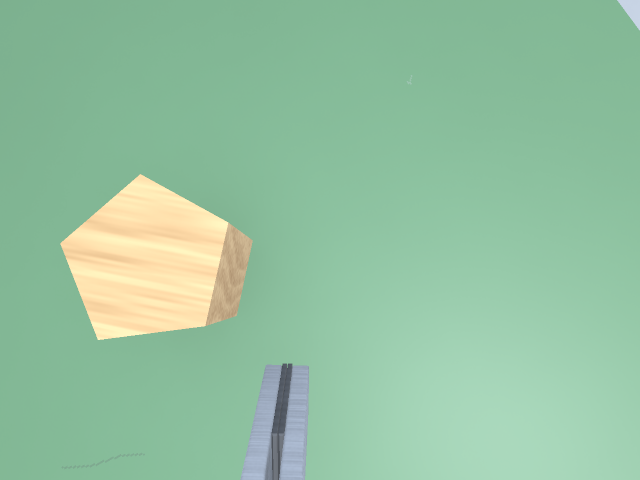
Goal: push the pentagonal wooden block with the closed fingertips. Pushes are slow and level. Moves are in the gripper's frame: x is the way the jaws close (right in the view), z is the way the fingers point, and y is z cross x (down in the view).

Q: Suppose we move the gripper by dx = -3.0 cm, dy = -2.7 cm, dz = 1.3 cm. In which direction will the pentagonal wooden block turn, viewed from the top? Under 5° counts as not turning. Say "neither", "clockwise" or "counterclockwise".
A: neither

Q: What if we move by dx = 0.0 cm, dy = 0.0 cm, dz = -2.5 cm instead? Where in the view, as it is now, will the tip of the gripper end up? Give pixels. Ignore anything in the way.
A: (279, 448)

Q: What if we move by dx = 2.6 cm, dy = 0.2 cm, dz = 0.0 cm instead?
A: (362, 393)
